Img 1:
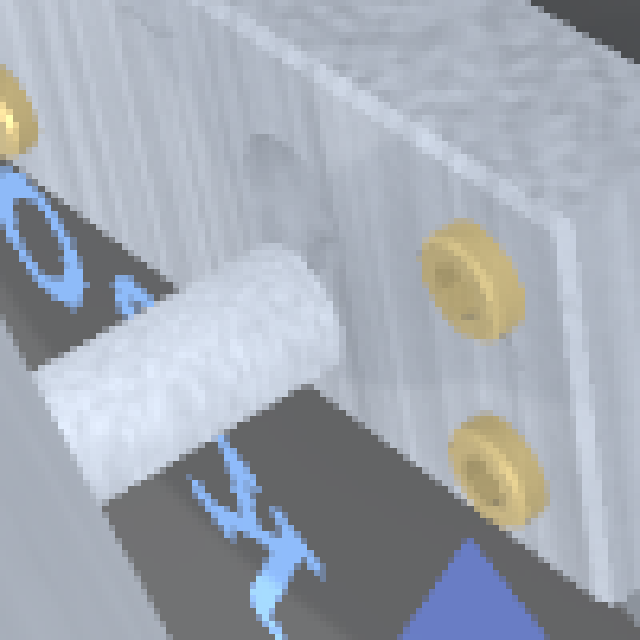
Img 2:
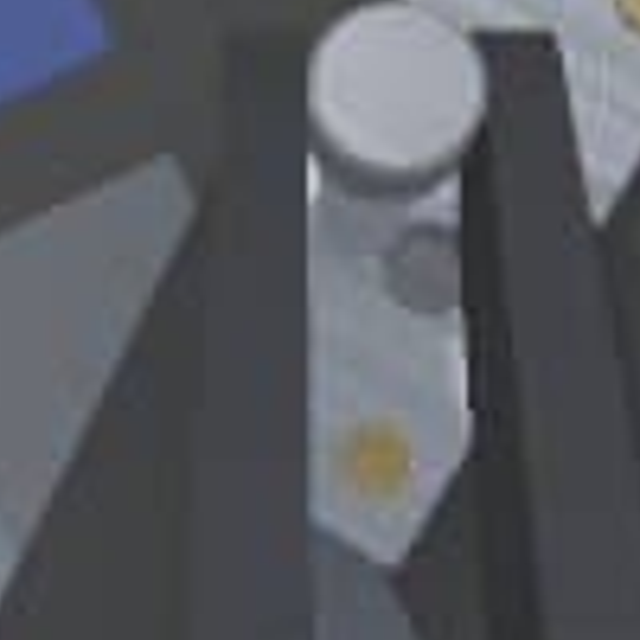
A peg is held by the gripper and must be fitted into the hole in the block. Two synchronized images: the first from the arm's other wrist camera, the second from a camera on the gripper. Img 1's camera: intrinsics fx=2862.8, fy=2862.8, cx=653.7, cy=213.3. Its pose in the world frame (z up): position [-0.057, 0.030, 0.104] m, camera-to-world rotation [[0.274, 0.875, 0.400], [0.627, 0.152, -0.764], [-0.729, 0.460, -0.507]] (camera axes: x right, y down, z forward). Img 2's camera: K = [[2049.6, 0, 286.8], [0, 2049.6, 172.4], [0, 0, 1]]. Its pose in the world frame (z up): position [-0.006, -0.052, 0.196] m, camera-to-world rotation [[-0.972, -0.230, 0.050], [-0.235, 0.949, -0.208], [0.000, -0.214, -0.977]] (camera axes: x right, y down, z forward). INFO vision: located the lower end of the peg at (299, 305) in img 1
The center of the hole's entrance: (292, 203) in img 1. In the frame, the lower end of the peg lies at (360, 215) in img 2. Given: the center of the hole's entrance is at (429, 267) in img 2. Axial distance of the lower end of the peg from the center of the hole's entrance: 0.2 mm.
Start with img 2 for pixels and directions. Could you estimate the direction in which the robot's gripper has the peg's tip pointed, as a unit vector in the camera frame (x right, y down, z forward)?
[-0.02, 0.21, 0.98]
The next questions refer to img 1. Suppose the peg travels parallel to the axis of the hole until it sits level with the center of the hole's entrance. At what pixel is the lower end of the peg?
(303, 303)
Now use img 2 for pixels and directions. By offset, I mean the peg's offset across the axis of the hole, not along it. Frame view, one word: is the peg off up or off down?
up
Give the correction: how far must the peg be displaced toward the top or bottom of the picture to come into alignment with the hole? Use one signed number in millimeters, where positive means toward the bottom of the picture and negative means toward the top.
+3.8 mm
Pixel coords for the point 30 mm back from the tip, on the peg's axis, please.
(389, 114)
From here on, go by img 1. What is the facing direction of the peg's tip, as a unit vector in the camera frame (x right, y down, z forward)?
[0.74, -0.44, 0.51]
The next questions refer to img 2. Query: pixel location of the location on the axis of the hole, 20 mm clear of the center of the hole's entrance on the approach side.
(451, 213)
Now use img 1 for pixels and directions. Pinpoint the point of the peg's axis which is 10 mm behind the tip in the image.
(119, 408)
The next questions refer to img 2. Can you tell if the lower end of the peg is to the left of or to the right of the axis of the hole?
Left
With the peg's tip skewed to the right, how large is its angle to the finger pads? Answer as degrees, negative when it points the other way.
-1
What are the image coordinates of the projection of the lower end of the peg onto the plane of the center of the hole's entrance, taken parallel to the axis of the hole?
(360, 215)
